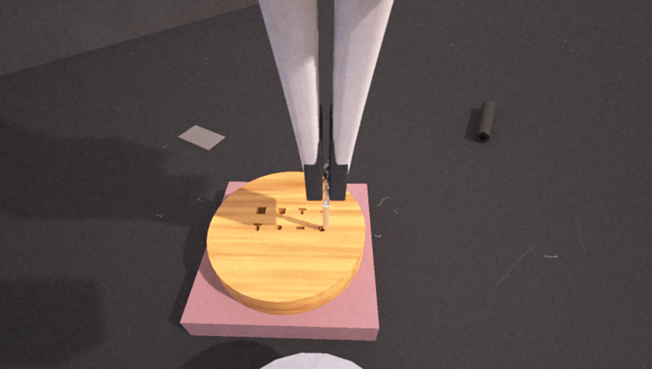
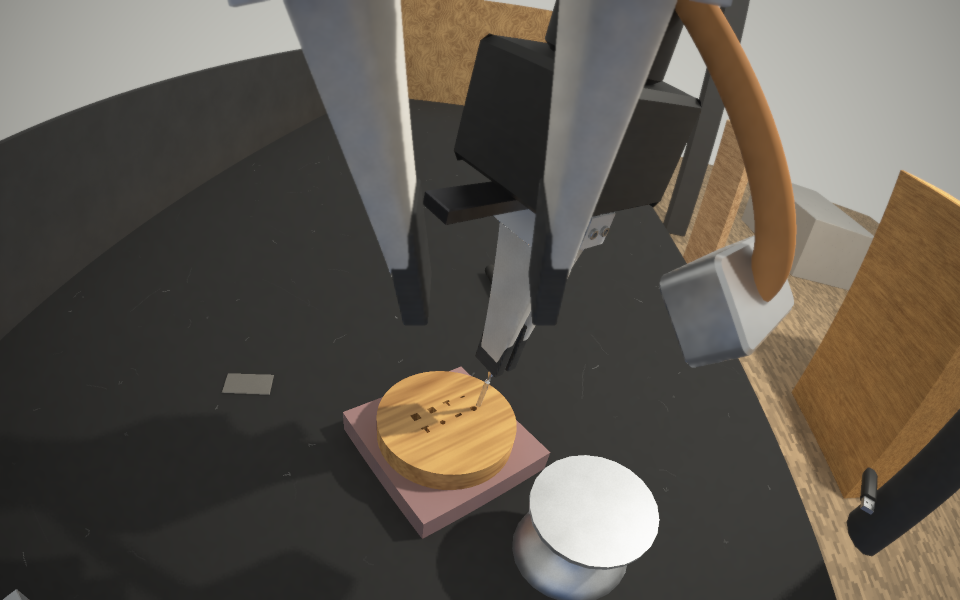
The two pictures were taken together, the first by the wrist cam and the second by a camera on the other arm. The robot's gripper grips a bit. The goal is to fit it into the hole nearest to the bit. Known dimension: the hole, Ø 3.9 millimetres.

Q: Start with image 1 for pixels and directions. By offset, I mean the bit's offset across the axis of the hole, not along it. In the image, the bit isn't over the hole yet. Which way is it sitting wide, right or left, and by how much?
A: Right, 2.2 mm
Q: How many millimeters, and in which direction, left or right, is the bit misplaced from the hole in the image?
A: 2.2 mm, right
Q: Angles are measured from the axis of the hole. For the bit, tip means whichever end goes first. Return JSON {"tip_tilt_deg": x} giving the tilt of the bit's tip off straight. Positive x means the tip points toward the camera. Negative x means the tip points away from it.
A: {"tip_tilt_deg": -8}
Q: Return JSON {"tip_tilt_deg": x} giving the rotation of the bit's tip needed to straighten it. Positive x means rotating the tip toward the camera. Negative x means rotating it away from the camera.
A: {"tip_tilt_deg": 8}
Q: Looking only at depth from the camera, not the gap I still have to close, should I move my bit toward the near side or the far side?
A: Toward the far side.
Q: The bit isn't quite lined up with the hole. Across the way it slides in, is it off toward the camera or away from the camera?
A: toward
